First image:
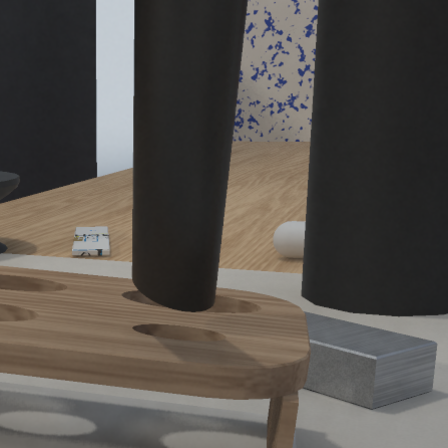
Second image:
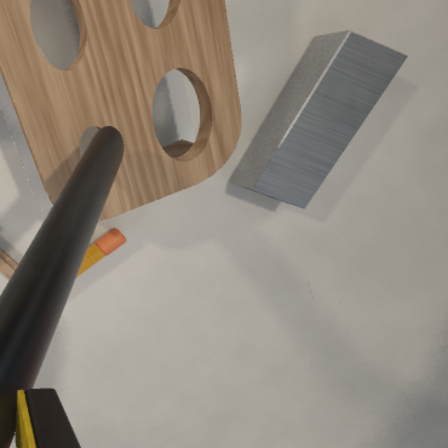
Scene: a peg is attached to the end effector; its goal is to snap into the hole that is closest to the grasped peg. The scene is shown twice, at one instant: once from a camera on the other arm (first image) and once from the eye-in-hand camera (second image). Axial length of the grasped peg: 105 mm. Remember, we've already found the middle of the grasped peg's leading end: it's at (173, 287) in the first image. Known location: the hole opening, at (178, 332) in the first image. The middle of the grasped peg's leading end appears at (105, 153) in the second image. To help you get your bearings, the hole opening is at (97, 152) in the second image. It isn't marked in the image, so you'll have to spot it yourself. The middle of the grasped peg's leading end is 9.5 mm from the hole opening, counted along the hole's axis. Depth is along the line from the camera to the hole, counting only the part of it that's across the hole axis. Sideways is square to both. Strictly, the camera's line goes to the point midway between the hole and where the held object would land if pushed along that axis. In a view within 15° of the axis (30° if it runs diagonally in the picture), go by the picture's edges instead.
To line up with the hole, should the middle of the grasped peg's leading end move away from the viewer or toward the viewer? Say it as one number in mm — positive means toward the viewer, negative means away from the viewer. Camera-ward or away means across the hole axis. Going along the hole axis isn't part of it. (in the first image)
0.0

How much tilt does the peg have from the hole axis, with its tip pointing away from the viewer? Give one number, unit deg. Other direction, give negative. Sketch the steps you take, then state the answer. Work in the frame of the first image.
If it were straight, the peg would be seen about 78° from end-on
It's seen about 44° from end-on
Its rear end leans 78 - 44 = 34° toward the viewer, so its tip points away from the viewer
Answer: 34

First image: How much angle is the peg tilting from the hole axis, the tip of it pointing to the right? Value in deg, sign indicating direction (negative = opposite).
1

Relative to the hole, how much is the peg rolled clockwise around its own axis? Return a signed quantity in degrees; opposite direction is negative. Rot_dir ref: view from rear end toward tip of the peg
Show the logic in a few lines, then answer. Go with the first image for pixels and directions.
Across its tip, its midline runs from (135, 271) to (212, 305)
Matched to the hole, that would run from (128, 282) to (218, 293)
So it's rolled about 23° clockwise
Answer: 23

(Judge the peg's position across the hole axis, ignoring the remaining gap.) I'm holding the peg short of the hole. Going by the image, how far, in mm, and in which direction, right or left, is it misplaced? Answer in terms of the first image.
2.2 mm, left

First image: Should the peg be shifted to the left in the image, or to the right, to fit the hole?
It should be shifted to the right.

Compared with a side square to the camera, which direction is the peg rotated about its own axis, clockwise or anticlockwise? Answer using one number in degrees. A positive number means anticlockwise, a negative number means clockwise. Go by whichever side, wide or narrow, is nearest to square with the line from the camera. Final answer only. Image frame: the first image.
-28
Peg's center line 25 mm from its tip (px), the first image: (178, 195)
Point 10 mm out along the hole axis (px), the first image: (183, 286)
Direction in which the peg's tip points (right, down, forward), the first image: [0.05, 0.61, 0.79]
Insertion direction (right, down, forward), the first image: [-0.06, 0.95, 0.32]
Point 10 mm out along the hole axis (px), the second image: (108, 159)
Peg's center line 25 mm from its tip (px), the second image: (88, 189)
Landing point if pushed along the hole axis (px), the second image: (95, 147)
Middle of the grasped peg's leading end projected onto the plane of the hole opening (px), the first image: (168, 331)

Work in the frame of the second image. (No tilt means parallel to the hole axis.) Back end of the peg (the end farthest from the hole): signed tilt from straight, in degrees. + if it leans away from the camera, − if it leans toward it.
-22°

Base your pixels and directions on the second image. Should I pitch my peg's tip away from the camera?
No.

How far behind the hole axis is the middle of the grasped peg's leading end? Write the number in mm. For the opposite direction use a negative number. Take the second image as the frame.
-1.8

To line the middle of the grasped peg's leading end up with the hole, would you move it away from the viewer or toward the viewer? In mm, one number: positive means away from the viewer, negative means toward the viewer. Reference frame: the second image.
1.8
